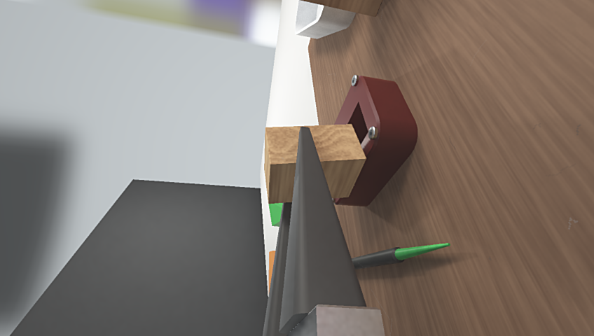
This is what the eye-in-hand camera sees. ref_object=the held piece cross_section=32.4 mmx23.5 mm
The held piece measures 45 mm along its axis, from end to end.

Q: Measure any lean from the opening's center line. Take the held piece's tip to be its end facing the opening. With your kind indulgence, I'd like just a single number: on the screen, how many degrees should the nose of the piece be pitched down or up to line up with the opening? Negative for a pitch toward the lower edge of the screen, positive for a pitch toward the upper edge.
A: -9°

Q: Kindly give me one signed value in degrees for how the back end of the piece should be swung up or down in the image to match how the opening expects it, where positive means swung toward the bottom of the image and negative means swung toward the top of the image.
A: -9°

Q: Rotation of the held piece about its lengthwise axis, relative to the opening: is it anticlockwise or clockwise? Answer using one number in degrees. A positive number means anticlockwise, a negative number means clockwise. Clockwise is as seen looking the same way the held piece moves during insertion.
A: +1

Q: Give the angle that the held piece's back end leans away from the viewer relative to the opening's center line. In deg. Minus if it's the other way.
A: 0

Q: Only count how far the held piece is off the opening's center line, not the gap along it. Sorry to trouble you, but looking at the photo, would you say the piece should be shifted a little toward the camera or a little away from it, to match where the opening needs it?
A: away

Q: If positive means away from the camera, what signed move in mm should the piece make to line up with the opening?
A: +13.1 mm

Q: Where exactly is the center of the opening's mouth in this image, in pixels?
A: (351, 137)

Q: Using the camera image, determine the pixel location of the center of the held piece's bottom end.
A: (350, 161)

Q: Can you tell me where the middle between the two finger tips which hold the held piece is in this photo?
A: (296, 154)

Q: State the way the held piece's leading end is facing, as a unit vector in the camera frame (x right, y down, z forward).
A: [0.98, -0.06, 0.19]

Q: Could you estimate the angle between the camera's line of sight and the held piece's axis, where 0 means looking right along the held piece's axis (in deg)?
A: 68°

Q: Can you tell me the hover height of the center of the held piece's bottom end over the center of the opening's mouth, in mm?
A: 4.4 mm

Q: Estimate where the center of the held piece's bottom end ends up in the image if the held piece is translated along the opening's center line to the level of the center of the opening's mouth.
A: (358, 162)

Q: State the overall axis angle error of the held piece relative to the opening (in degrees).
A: 9°
